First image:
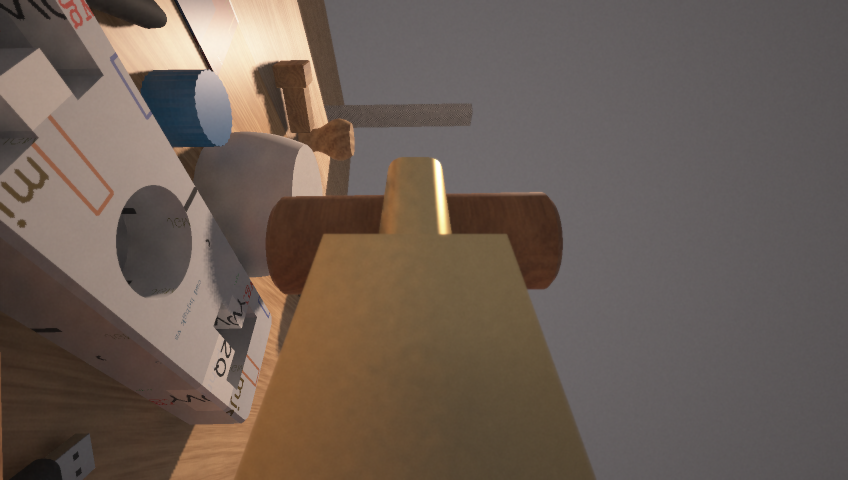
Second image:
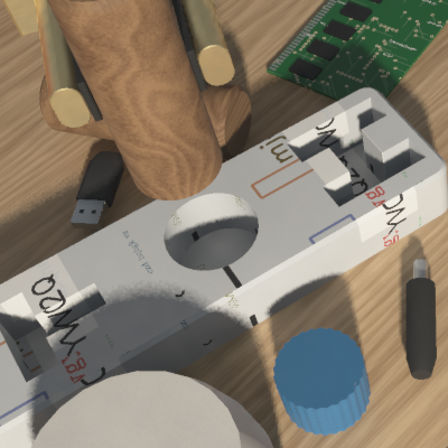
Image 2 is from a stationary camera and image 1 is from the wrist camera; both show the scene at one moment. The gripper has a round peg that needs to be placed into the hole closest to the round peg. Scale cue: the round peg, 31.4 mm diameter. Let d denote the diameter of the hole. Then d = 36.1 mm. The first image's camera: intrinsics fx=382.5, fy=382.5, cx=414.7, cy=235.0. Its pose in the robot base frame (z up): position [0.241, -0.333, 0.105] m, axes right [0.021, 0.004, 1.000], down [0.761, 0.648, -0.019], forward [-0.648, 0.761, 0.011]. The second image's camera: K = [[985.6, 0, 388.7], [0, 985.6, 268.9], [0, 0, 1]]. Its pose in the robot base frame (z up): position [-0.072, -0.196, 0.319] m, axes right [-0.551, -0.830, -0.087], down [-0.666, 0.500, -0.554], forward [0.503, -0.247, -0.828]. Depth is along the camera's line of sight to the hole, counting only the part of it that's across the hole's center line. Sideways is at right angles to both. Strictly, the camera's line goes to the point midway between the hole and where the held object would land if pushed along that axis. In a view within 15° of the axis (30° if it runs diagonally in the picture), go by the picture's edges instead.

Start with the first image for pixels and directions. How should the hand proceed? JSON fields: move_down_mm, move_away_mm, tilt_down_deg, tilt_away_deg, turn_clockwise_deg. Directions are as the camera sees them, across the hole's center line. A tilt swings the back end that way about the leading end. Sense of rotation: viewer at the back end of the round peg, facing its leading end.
{"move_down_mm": -1.8, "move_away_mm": -1.3, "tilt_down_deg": 0, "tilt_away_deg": 0, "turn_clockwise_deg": 0}
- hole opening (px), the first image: (159, 242)
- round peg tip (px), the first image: (281, 245)
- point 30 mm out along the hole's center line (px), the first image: (254, 240)
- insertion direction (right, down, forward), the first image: [-1.00, 0.02, -0.01]
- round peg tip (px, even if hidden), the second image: (179, 168)
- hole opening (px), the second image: (211, 230)
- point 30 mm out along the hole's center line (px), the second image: (191, 180)
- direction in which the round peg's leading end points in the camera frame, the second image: [0.09, 0.55, 0.83]
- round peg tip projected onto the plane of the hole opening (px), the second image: (205, 232)
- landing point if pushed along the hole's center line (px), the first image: (162, 247)
